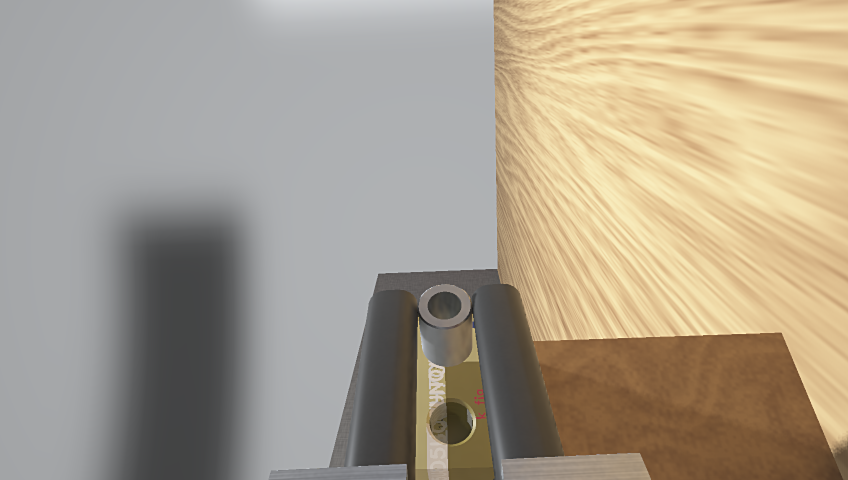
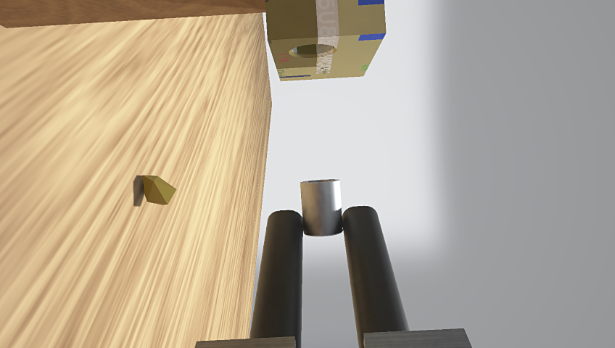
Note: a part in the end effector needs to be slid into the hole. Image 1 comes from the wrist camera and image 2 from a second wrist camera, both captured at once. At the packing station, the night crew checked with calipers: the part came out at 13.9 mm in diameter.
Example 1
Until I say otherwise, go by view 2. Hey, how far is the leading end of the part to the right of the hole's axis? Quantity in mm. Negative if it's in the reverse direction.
0
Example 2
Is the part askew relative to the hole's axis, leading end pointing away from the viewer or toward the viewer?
toward
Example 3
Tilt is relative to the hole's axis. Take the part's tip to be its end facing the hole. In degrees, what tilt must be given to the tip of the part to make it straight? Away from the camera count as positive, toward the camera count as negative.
+4°
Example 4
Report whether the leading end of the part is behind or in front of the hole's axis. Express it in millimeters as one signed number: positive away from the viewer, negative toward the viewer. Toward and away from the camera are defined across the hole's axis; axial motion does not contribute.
4
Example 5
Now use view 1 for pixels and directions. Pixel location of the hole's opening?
(451, 421)
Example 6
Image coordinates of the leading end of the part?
(447, 344)
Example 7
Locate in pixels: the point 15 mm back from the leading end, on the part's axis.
(445, 312)
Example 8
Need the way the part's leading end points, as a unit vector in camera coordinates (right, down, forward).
[0.06, 0.67, 0.74]
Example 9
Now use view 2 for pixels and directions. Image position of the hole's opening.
(312, 51)
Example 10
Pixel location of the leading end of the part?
(319, 181)
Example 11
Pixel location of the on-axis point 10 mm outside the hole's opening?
(314, 80)
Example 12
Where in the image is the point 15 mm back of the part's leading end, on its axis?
(322, 223)
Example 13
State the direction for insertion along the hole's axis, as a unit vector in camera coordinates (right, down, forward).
[-0.06, -1.00, 0.01]
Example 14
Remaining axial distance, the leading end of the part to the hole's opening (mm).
44 mm
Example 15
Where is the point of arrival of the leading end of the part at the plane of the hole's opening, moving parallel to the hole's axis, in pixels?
(312, 55)
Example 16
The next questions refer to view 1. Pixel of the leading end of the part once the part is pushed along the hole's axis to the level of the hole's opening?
(450, 408)
